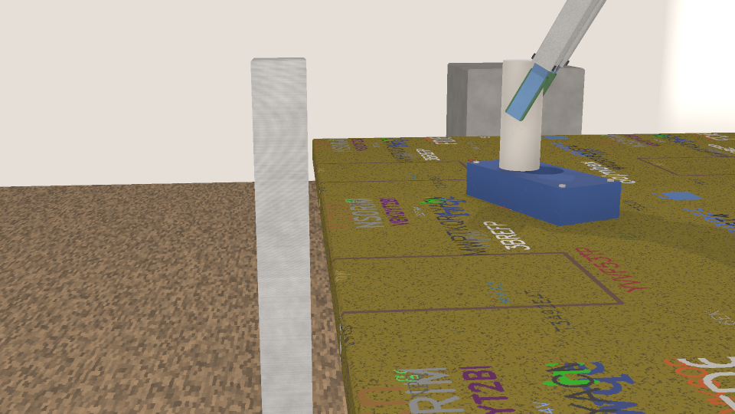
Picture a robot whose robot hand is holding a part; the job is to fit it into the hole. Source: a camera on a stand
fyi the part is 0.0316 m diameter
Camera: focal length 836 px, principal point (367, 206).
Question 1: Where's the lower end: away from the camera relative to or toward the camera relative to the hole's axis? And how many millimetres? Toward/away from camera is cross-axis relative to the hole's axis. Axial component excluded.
Can't tell exactly from this view: probably between 4.0 mm toward and 15.0 mm away. I'd look again from closer, or from another side.
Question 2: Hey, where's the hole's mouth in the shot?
(541, 170)
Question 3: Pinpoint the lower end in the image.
(519, 167)
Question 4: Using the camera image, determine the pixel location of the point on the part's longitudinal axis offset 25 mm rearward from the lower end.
(520, 136)
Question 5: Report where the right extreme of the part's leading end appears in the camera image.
(539, 168)
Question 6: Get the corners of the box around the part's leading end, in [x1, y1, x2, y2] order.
[499, 164, 539, 171]
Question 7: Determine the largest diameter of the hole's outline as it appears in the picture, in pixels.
46
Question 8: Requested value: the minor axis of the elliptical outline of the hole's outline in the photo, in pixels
8
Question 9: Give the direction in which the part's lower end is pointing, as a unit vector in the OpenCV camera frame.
[0.00, 0.97, 0.23]
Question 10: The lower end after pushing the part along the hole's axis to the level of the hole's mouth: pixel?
(519, 169)
